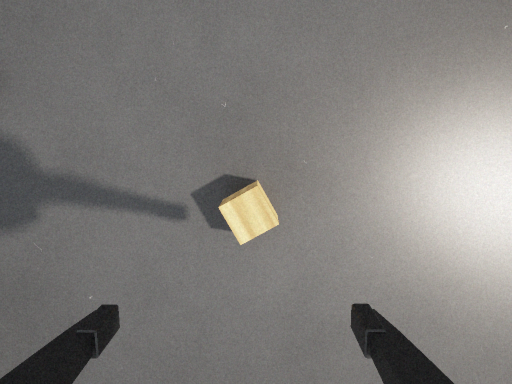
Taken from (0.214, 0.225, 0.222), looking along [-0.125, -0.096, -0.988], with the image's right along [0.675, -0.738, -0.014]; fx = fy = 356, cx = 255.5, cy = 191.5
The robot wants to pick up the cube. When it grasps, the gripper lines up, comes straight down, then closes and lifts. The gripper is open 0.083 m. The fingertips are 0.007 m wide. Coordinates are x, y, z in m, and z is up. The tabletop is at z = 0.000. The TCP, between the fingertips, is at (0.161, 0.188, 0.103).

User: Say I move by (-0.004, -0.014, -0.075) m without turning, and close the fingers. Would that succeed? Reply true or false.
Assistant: false

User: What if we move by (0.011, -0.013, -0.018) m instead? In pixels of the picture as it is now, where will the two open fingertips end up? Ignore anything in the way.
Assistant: (177, 295) and (381, 295)
